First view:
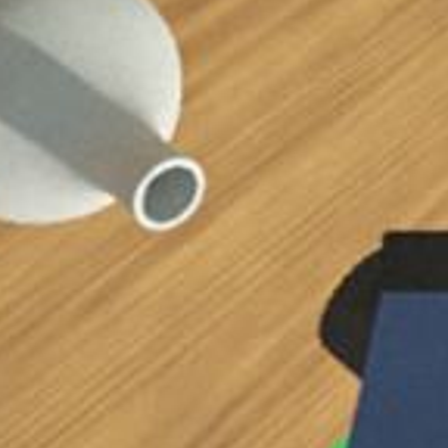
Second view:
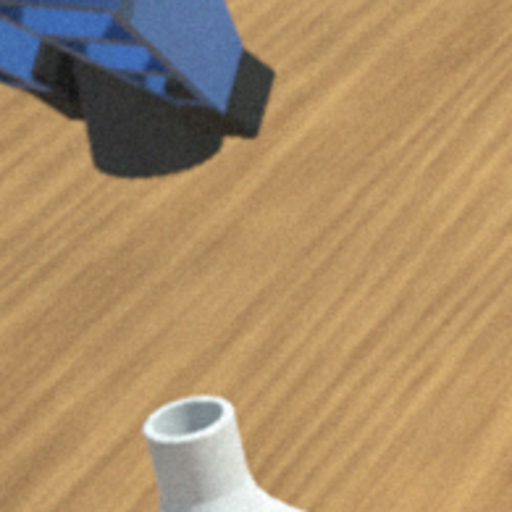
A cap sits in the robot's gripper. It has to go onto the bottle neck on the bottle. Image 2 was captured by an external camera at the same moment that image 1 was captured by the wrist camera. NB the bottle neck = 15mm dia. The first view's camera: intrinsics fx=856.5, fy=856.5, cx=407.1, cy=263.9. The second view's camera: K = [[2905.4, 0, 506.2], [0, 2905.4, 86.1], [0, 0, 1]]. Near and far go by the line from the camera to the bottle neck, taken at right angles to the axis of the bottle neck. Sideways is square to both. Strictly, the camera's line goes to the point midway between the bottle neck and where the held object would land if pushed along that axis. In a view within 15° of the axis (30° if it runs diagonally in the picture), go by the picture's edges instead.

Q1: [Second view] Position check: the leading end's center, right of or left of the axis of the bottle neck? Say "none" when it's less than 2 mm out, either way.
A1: Right
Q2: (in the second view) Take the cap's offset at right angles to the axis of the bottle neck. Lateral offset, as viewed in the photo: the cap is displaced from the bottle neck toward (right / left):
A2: Right
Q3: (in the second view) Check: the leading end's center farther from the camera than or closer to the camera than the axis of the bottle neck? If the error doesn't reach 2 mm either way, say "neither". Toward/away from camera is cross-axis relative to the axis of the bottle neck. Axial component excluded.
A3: Farther
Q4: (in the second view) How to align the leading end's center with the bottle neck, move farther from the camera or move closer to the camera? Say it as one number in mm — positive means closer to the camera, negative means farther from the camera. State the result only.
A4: 6.3
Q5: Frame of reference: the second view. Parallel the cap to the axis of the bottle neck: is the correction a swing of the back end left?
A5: Yes
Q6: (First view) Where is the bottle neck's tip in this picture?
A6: (170, 194)
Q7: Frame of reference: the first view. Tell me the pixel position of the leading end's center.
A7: (366, 298)
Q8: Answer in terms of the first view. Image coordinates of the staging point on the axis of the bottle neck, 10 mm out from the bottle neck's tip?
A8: (201, 221)
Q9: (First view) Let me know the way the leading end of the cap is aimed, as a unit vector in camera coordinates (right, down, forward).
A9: [-0.71, -0.55, 0.44]
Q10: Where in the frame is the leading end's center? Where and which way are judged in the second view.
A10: (158, 151)
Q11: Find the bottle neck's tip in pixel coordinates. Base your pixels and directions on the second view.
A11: (187, 418)
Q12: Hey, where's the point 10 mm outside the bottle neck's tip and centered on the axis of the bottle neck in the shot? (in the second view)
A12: (174, 364)
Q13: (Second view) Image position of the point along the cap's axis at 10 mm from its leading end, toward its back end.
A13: (148, 94)
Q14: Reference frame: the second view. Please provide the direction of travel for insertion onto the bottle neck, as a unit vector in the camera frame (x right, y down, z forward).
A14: [0.18, 0.92, 0.36]
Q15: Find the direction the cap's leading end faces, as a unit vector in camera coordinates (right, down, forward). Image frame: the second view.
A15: [0.12, 0.92, 0.38]
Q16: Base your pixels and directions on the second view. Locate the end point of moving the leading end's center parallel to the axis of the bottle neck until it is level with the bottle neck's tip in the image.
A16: (217, 393)
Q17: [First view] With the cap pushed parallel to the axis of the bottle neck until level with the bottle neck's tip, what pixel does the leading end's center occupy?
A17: (207, 173)
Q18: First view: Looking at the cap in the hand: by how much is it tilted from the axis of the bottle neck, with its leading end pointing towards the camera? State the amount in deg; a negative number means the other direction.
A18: 4
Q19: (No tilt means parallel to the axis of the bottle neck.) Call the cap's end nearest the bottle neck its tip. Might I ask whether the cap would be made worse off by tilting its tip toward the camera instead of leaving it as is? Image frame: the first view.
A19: Yes
